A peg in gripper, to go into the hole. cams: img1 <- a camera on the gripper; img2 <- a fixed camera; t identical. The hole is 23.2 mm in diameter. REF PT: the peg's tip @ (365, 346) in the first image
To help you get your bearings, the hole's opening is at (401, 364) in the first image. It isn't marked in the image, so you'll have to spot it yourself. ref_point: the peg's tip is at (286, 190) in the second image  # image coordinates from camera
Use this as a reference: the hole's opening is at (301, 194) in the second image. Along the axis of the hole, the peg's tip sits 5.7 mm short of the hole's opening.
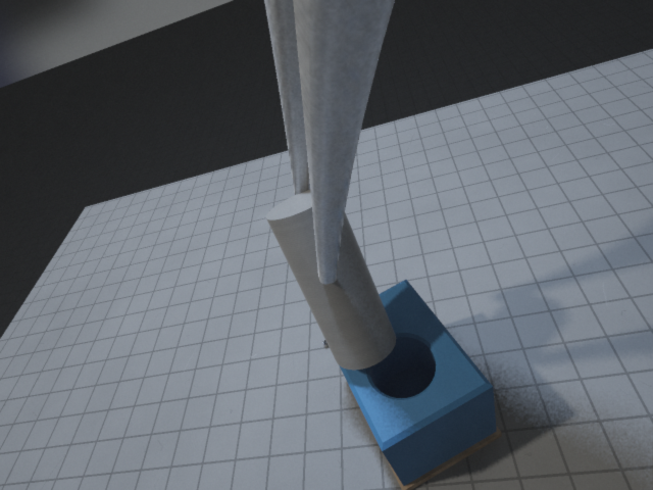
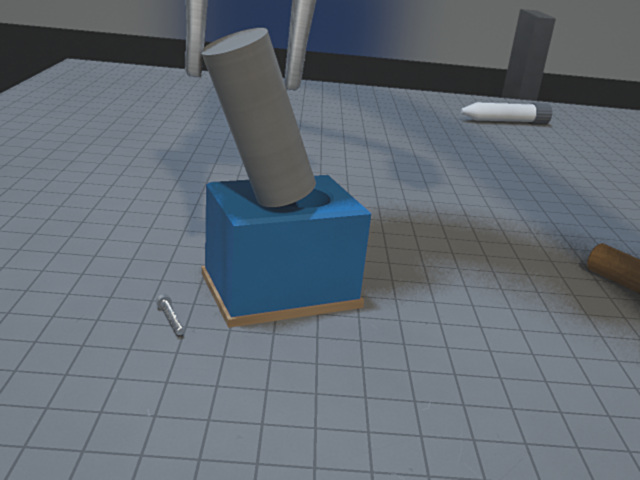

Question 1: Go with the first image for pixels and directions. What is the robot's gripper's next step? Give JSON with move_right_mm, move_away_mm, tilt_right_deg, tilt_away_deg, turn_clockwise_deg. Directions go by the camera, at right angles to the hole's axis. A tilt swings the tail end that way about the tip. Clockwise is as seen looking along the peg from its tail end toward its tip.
{"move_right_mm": 9.2, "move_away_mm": -8.6, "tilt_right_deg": 0, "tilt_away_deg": -22, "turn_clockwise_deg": 0}
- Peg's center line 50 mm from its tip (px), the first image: (309, 222)
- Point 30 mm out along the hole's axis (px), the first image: (382, 315)
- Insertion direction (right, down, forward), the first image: [0.30, 0.67, 0.67]
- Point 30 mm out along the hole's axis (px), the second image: (307, 119)
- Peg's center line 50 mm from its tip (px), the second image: (241, 61)
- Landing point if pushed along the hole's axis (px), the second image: (285, 204)
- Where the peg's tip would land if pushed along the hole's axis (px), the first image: (368, 354)
